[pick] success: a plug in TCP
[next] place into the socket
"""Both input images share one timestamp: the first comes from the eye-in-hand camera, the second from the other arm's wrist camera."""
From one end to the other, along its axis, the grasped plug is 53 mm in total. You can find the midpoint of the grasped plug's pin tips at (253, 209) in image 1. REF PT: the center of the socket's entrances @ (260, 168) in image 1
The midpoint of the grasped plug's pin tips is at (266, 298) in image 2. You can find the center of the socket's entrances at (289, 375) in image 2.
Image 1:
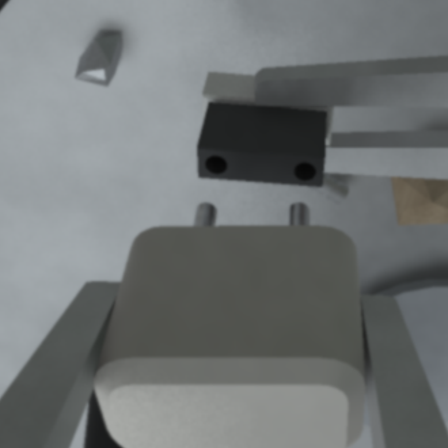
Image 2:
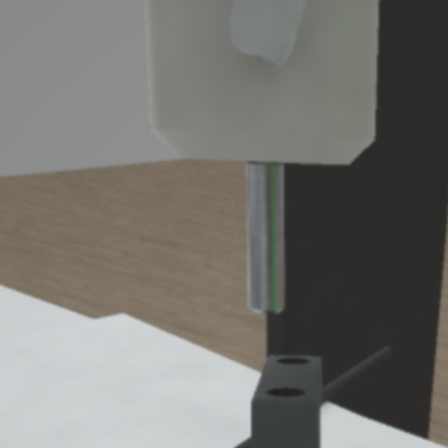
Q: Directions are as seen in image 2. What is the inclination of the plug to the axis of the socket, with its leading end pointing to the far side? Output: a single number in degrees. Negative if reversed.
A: +1.6

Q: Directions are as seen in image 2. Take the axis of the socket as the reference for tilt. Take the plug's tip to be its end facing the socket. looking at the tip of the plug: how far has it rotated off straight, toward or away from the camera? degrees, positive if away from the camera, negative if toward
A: +1.6°

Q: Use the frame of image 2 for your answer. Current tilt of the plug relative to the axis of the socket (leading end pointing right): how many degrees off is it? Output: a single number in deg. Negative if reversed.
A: -0.2

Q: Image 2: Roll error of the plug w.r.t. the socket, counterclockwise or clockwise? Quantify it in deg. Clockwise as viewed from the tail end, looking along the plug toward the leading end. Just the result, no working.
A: Counterclockwise, 4.3 degrees

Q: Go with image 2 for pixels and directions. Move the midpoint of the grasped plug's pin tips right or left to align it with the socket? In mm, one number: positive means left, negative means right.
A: -3

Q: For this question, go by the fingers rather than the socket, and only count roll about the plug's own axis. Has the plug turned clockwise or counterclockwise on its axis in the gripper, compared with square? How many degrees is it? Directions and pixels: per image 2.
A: Counterclockwise, 4.2 degrees

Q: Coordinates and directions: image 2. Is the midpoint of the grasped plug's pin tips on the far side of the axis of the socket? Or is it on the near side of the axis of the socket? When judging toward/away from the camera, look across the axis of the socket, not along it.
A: Far side

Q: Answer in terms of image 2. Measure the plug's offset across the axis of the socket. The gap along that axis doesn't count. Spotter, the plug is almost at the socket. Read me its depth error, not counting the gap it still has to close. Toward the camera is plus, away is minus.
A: -1 mm
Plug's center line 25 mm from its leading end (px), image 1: (244, 294)
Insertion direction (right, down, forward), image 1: [0.03, -0.68, 0.73]
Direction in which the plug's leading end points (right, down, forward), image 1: [0.00, -0.68, 0.73]
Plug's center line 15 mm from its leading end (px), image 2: (265, 179)
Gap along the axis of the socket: 10 mm
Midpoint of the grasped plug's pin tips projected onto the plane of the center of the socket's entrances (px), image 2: (267, 373)
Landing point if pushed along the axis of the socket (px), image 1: (257, 179)

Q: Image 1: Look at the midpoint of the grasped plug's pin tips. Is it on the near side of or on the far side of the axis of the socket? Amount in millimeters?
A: Far side, 3 mm

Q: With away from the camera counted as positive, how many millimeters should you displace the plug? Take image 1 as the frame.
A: -3 mm
